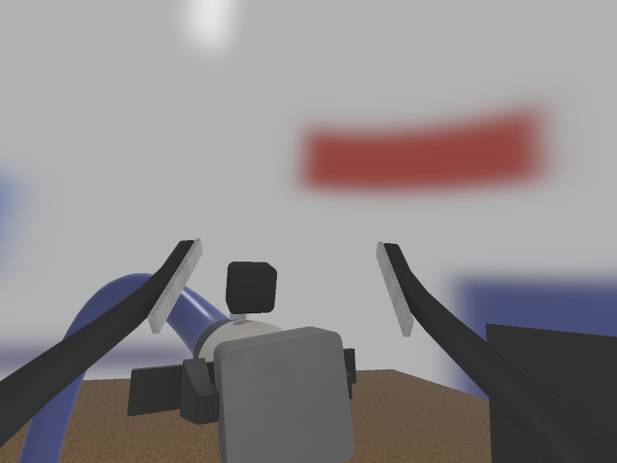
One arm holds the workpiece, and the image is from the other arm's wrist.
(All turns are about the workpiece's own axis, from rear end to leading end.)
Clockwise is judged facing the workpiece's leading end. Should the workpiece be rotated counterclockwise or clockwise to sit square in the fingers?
Clockwise

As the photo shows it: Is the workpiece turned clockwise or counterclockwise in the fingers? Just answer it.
Counterclockwise

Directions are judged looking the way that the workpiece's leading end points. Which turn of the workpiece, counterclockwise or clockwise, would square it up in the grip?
Counterclockwise
